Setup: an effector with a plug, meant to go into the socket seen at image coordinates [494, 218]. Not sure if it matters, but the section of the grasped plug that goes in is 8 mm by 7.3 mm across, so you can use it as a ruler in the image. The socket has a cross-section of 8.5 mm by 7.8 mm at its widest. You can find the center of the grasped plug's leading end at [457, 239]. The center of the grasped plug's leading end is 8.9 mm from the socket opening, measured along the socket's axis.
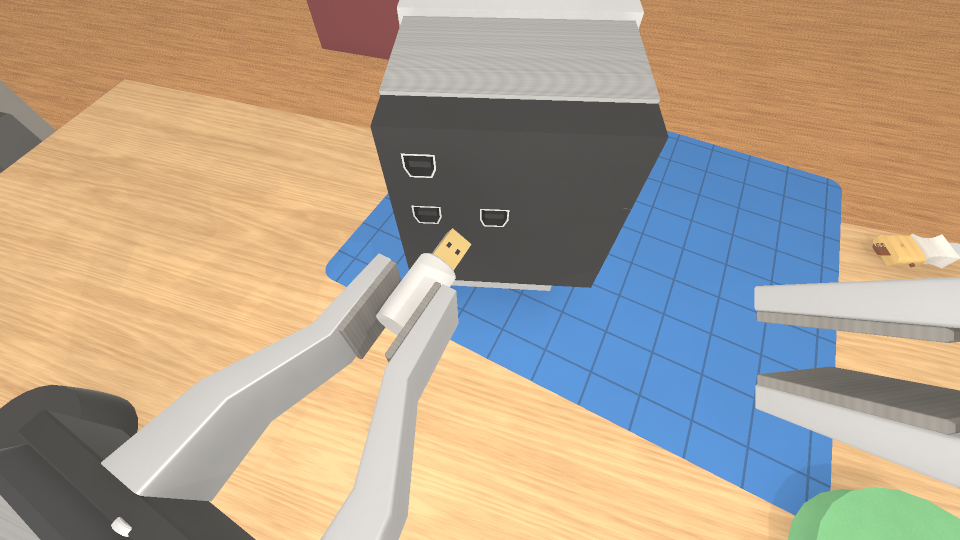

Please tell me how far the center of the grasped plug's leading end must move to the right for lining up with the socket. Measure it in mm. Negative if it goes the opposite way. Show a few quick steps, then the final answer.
Tip at [457, 239], socket at [494, 218]
Gap along the axis ≈ 8.9 mm
Pushed straight in, it lands at [459, 218]
Its miss has a component of 34.1 px to the left
Scale that way ≈ 2.96 px/mm
Offset = 34.1 / 2.96 = 11.5 mm
So: 11.5

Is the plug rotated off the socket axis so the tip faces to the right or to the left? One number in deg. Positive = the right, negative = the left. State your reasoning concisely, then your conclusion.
Tip at [457, 239]
30 mm back along its center line: [406, 311]
If it were straight, that would be at [448, 323]
The difference has a component of 43.7 px to the left
At about 3.46 px/mm, that's 43.7 / 3.46 = 12.6 mm
Its tail end leans asin(12.6 / 30) = 25° that way, so its tip points to the right
So: 25

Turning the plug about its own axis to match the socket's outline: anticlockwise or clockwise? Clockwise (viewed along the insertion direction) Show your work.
Across its tip, its midline runs from [448, 231] to [466, 247]
Matched to the socket, that would run from [447, 234] to [468, 244]
So it's rolled about 31° clockwise
So: Anticlockwise

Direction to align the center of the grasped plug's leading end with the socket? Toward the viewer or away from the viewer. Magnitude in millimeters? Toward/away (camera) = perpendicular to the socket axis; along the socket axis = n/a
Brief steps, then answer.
Tip at [457, 239], socket at [494, 218]
Gap along the axis ≈ 8.9 mm
Pushed straight in, it lands at [459, 218]
Its miss has a component of 2.8 px away from the viewer
Scale that way ≈ 1.9 px/mm
Offset = 2.8 / 1.9 = 1.5 mm
So: Toward, 1.5 mm
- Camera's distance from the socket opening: 13.2 cm
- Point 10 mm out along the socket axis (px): [492, 242]
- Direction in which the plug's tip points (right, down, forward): [0.49, -0.73, 0.47]
